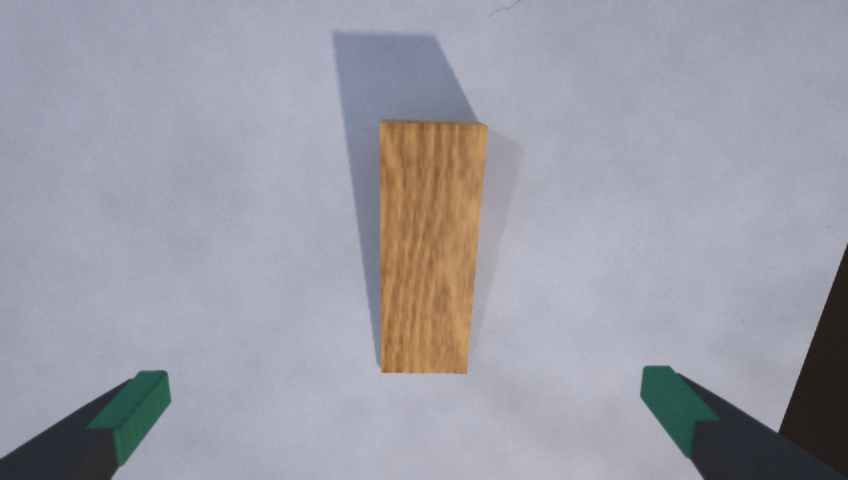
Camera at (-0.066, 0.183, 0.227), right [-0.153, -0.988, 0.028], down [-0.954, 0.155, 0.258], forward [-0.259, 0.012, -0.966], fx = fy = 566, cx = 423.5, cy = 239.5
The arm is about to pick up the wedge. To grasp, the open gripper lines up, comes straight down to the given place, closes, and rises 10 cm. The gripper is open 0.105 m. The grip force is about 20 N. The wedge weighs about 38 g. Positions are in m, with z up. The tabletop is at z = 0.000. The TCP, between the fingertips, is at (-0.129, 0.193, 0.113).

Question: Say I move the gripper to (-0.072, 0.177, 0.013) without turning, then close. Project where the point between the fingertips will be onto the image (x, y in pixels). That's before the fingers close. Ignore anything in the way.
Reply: (425, 103)

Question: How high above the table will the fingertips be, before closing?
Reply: 0.013 m

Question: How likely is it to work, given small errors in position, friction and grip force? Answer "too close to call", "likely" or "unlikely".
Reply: unlikely

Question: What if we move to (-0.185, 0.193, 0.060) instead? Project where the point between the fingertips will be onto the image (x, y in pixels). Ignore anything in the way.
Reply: (434, 452)

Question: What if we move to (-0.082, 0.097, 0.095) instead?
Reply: (785, 101)
